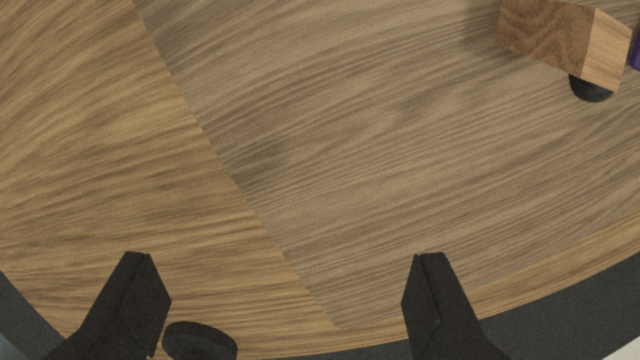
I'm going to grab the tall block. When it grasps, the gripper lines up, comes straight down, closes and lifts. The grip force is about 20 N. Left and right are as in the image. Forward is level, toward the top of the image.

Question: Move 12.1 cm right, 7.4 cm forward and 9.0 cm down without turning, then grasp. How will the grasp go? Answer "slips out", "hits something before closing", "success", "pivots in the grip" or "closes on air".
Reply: success

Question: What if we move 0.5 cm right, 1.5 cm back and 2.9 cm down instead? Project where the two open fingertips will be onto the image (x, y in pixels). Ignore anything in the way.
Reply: [209, 249] and [396, 248]

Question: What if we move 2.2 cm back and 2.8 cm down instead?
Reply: [201, 264] and [381, 264]

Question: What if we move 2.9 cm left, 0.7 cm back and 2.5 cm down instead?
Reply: [125, 237] and [306, 242]

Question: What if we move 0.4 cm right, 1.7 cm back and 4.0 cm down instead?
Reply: [214, 234] and [387, 232]

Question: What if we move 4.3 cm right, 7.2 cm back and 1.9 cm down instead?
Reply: [311, 348] and [452, 336]

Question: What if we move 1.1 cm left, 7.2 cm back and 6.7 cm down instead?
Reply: [219, 273] and [341, 274]

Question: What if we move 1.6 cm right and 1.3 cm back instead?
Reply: [218, 308] and [444, 302]
